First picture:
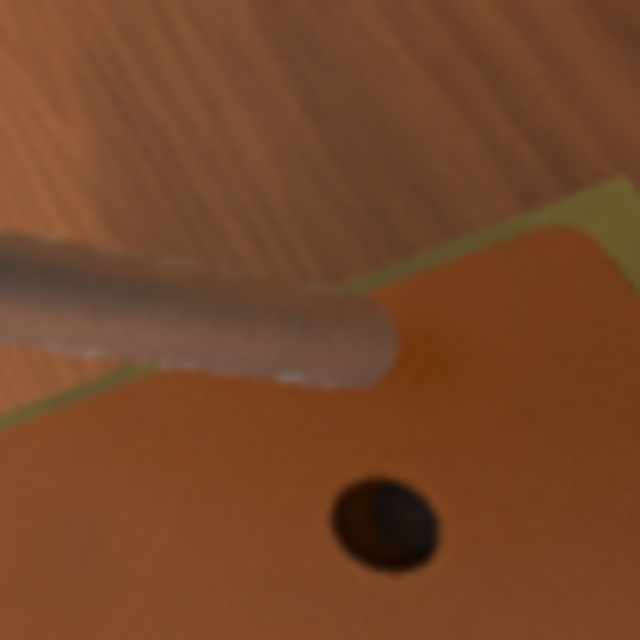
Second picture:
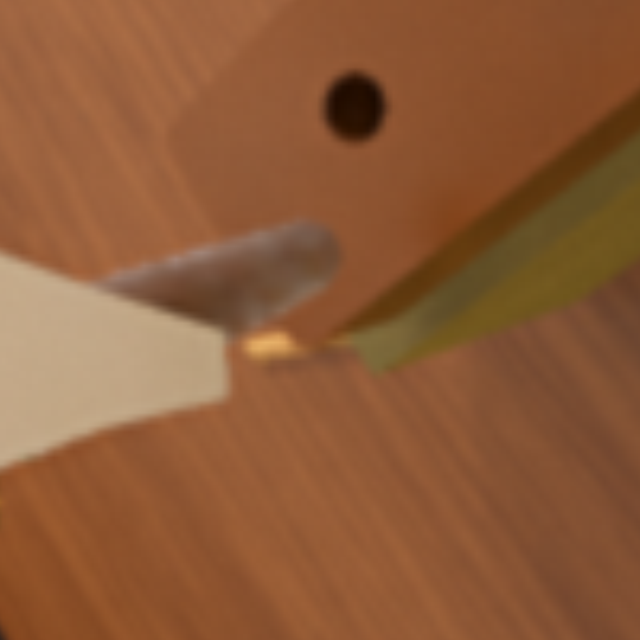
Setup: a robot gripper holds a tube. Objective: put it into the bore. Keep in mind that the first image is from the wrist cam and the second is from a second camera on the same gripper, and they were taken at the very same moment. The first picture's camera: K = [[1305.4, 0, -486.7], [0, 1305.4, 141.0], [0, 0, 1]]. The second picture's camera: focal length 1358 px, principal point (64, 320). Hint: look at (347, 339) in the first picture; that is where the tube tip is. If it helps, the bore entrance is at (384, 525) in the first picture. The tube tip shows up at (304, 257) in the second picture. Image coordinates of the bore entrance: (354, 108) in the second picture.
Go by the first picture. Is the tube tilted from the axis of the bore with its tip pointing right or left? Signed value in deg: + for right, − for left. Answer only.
21
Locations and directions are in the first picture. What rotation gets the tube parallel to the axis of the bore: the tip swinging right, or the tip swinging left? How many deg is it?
Left, 21 degrees
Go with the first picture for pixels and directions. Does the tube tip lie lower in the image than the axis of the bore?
No
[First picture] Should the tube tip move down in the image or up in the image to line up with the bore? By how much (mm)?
Down, 20.6 mm
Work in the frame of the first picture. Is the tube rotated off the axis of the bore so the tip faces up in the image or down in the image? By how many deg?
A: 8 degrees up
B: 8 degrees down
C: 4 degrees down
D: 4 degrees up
C
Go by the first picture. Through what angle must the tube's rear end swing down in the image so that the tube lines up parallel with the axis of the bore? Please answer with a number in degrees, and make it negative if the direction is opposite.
4
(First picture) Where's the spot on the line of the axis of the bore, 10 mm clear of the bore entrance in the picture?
(366, 530)
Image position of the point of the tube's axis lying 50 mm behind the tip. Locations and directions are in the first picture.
(6, 286)
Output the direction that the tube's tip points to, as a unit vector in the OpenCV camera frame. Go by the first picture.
[0.90, 0.16, 0.41]
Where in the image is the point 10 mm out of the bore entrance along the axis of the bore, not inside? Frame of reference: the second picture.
(319, 110)
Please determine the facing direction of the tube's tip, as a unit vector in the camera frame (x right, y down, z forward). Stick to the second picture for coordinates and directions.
[0.35, -0.13, 0.93]
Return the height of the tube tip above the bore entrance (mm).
21.0 mm
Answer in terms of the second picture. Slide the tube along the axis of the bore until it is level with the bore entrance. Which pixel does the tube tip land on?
(377, 240)
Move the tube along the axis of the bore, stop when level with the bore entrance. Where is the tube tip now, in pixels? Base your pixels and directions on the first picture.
(386, 347)
